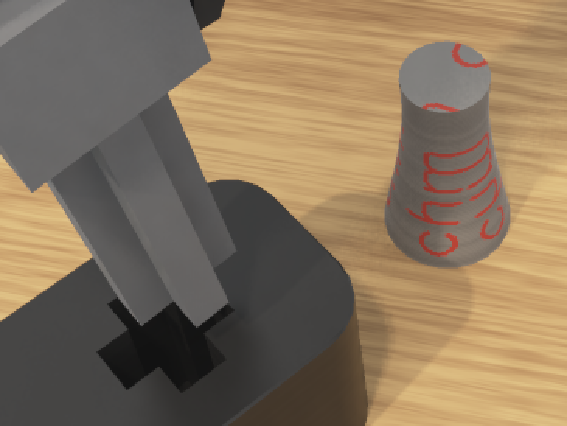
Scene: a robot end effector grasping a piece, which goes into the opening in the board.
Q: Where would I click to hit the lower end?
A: (178, 274)

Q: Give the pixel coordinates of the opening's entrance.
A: (165, 331)

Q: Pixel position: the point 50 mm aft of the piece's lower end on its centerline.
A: (81, 92)

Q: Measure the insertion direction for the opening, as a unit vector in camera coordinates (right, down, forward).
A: [0.09, 0.63, 0.77]

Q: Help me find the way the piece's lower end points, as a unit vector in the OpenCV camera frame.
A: [0.16, 0.57, 0.81]

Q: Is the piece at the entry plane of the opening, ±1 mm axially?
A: No

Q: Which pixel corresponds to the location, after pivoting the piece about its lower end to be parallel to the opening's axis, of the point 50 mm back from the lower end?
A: (113, 66)

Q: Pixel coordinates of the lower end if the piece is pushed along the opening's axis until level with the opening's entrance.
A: (190, 313)

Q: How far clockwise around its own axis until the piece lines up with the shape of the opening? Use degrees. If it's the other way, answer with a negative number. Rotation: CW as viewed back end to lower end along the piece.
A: -1

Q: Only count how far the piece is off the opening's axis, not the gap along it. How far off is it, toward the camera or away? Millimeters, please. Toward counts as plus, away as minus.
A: -1.7 mm

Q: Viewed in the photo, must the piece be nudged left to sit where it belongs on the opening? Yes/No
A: Yes

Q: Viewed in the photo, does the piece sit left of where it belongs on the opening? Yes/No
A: No

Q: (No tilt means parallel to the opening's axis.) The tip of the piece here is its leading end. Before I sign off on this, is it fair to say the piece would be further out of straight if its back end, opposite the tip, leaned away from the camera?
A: No

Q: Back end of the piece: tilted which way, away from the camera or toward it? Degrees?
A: Toward the camera, 3°

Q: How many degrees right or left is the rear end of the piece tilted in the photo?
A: 5° left.

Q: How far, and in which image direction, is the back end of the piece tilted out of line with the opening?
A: 5° to the left

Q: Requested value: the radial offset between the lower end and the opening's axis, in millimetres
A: 4.8 mm
